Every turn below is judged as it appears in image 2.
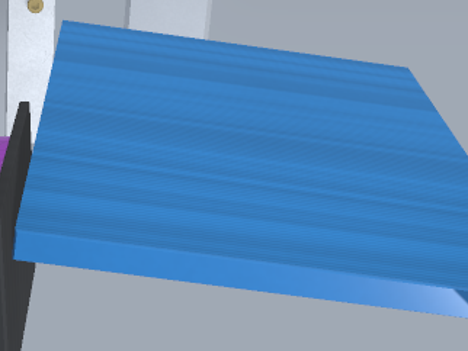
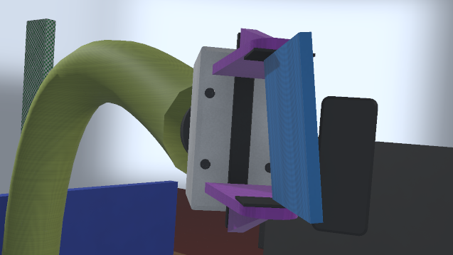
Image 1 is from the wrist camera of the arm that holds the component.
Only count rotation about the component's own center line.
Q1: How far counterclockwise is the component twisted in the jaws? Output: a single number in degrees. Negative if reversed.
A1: 7

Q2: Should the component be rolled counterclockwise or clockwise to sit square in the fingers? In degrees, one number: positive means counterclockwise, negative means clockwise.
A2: -7
